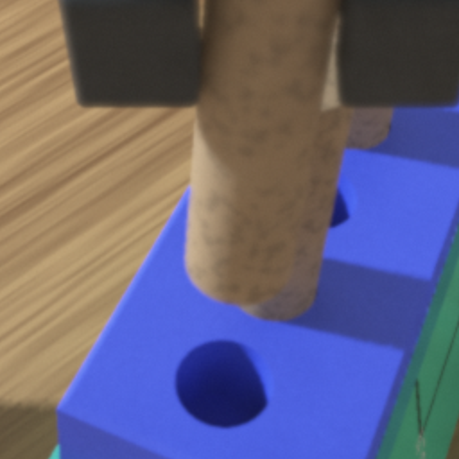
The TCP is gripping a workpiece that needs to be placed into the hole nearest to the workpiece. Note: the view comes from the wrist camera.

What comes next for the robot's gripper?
It's lined up and straight, so slide it straight in.
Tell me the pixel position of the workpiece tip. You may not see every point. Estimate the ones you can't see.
[238, 260]
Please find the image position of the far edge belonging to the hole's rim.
[229, 340]
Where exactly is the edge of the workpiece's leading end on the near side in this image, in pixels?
[233, 305]
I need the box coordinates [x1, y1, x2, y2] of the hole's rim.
[174, 339, 272, 428]
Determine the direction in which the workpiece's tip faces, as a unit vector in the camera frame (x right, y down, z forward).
[-0.08, 0.73, 0.68]
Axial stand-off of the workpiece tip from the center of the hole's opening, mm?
25.4 mm
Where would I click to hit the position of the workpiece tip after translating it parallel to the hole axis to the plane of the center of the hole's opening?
[223, 382]
